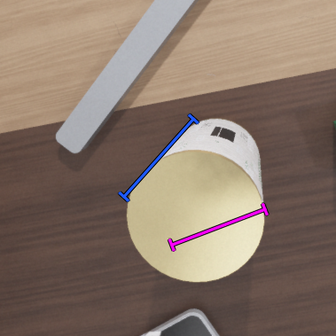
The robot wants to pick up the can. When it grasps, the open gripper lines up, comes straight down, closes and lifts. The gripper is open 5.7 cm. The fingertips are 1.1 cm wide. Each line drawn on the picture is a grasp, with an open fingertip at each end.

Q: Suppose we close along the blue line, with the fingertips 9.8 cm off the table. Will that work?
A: No
